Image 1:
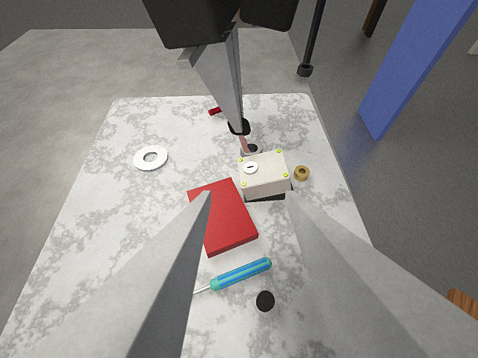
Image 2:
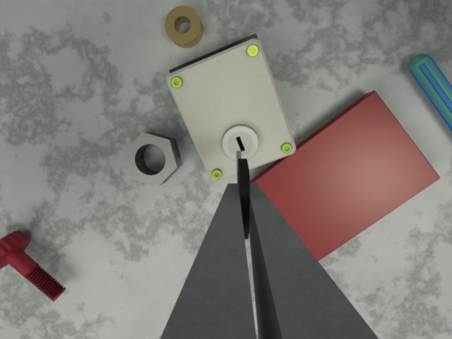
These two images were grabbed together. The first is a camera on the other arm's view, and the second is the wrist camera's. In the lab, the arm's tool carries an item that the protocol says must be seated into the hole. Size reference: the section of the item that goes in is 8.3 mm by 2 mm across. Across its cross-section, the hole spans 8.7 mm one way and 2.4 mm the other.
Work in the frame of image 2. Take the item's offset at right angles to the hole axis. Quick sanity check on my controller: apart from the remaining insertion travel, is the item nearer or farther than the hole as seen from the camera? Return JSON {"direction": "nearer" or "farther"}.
{"direction": "nearer"}
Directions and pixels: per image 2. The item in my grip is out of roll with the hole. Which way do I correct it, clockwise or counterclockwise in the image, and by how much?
Counterclockwise, by 22°.
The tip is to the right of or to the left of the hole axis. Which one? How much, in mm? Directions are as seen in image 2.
left, 2 mm
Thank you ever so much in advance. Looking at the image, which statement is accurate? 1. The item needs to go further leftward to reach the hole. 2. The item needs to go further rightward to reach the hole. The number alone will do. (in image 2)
2
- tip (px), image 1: (247, 152)
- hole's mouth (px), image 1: (250, 167)
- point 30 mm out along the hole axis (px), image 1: (245, 152)
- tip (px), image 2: (238, 157)
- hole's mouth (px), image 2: (240, 143)
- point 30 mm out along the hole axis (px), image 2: (242, 161)
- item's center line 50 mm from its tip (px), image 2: (243, 205)
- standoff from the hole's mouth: 28 mm
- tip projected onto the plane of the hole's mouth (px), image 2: (236, 141)
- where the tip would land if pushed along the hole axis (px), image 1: (251, 165)
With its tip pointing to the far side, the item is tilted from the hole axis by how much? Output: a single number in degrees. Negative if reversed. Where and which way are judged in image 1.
0
